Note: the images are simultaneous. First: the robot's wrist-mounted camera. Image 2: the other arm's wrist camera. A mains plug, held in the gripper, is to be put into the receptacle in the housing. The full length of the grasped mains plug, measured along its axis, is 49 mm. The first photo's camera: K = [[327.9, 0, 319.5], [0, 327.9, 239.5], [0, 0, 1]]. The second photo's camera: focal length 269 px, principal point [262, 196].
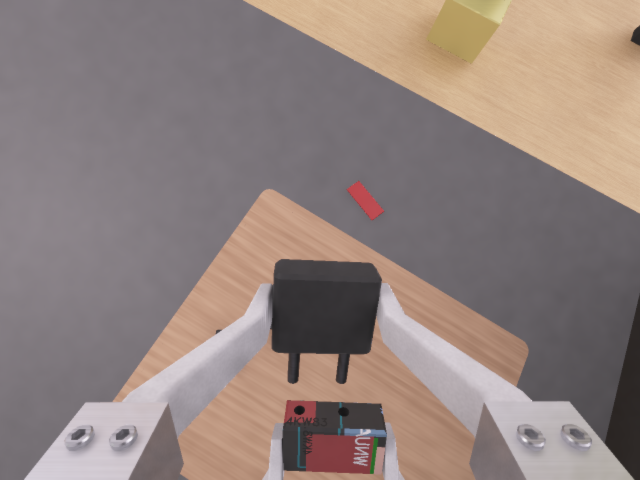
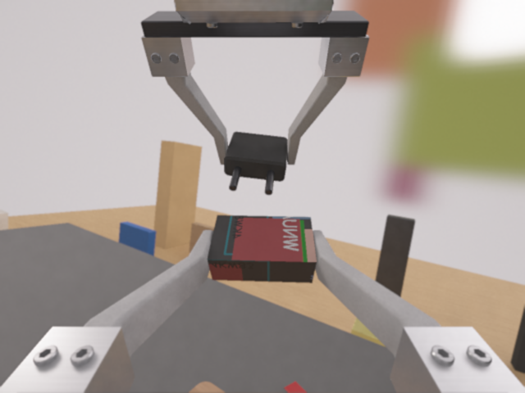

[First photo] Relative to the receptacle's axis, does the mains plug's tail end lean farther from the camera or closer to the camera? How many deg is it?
0.3 deg farther
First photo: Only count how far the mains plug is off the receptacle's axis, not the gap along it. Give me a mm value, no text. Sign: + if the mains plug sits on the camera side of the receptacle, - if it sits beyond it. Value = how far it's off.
4.7
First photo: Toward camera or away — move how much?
4.7 mm away from the camera.
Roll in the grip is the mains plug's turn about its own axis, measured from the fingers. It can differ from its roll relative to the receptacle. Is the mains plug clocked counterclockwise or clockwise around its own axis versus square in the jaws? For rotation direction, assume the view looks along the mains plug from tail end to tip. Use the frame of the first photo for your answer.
counterclockwise
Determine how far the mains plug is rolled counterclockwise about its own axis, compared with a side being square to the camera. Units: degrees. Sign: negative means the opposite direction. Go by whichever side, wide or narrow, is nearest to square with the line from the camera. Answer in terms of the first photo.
7.5
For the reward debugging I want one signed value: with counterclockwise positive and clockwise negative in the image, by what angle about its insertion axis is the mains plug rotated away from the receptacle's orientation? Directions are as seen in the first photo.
5.1°
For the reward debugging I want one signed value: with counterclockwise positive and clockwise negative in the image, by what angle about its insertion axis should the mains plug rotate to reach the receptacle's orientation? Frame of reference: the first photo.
-5.1°
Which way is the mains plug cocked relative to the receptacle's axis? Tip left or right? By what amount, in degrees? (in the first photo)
2.9 deg left
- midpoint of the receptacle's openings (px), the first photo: [321, 411]
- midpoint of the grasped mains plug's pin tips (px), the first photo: [317, 380]
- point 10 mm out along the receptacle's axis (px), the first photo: [322, 393]
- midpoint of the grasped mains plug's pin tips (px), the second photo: [250, 190]
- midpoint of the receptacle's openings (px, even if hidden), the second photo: [252, 227]
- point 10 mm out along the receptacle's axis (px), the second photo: [253, 212]
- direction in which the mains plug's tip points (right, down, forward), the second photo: [-0.09, 0.66, -0.74]
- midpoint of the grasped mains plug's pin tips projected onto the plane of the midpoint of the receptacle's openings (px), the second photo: [247, 220]
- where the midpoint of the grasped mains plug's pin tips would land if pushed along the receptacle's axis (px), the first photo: [315, 420]
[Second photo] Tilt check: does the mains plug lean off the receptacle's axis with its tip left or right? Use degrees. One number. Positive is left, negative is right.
2.9
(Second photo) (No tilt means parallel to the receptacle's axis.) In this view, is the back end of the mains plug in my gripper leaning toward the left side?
No
